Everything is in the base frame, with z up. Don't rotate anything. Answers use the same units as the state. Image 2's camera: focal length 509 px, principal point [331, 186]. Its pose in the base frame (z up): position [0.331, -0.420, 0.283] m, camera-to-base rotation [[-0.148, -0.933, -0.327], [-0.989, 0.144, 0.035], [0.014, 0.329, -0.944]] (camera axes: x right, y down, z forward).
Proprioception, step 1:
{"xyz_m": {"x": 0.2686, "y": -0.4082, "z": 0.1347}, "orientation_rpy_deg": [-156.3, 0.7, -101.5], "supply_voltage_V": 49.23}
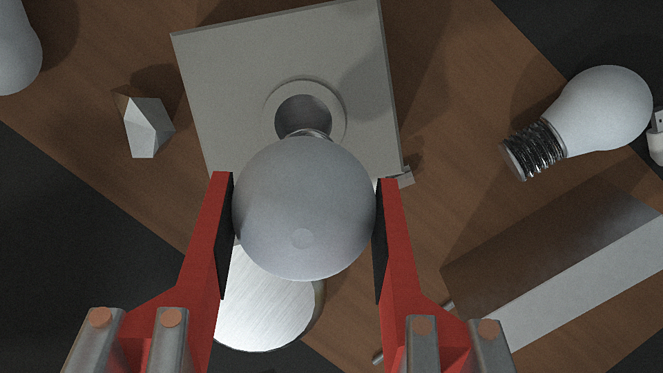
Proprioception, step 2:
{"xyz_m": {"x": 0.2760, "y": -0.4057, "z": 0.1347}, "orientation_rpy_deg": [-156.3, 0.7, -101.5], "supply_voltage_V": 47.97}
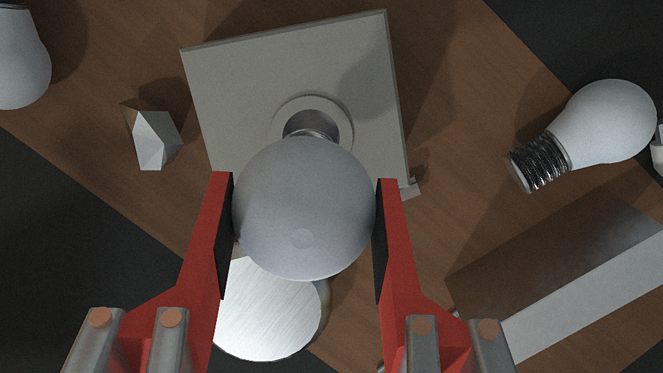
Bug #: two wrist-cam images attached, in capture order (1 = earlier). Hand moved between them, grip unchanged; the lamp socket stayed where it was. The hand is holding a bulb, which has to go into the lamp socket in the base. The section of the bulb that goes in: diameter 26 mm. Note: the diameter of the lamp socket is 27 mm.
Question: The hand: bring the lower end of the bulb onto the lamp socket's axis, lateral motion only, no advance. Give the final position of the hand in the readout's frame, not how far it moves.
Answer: {"x": 0.2758, "y": -0.4060, "z": 0.1347}

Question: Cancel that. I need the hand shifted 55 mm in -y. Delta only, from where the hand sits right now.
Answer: {"x": 0.0000, "y": -0.0550, "z": 0.0000}

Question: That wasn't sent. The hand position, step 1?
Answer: {"x": 0.2686, "y": -0.4082, "z": 0.1347}
